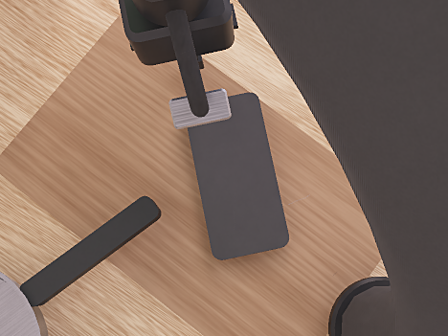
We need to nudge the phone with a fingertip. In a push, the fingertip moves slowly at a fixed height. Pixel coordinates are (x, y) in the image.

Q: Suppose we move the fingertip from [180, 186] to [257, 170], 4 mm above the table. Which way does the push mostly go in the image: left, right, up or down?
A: right

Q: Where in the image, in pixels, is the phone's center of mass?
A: [236, 174]

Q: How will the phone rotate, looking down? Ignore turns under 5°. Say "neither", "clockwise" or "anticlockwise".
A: neither
